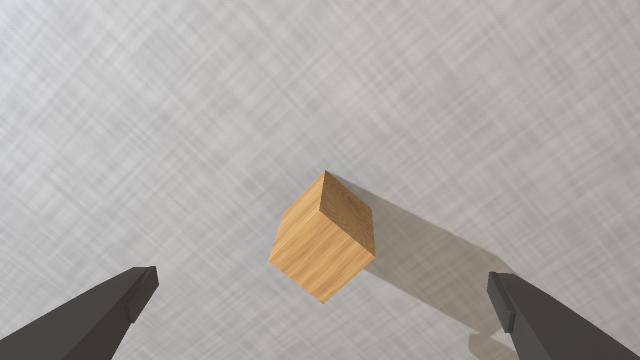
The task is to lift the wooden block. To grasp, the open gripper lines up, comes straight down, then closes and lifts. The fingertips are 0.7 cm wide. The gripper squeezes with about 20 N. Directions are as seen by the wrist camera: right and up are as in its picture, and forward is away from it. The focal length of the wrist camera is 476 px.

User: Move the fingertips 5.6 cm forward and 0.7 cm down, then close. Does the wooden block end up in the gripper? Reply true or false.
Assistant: false

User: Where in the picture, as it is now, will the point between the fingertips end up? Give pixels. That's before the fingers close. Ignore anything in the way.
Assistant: (318, 267)

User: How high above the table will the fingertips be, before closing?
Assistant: 1.4 cm

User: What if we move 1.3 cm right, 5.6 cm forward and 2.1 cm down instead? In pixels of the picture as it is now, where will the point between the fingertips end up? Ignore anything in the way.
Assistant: (349, 300)

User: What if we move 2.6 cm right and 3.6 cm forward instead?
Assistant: (389, 257)

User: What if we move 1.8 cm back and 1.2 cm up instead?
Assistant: (318, 246)
